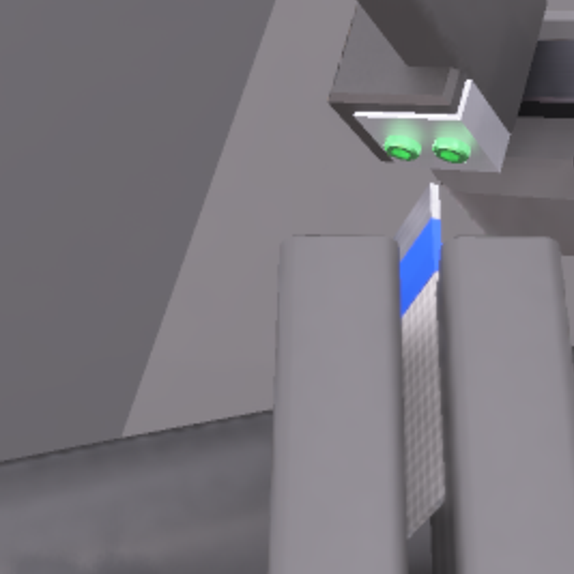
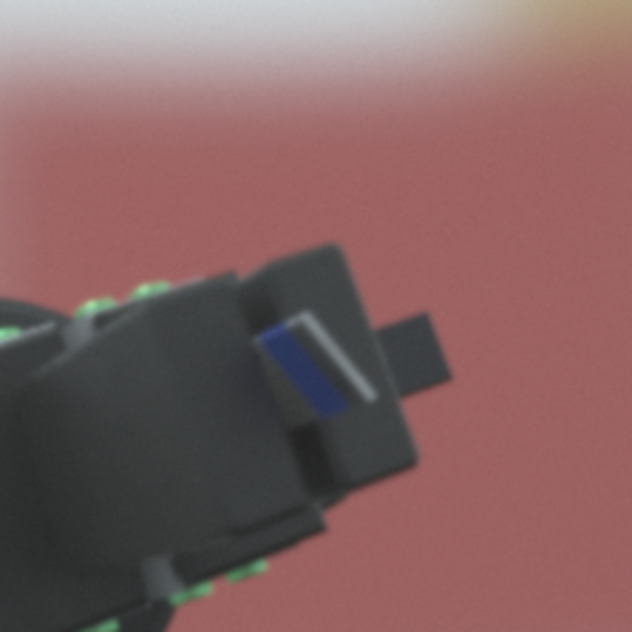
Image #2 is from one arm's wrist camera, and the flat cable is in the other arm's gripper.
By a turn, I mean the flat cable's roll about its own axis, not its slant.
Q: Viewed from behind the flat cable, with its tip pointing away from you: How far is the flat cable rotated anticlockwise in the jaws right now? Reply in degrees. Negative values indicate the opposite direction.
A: -22

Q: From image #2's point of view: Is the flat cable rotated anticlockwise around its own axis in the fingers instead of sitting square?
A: yes

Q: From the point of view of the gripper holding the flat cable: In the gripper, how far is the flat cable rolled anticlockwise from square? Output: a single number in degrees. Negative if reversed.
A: -22
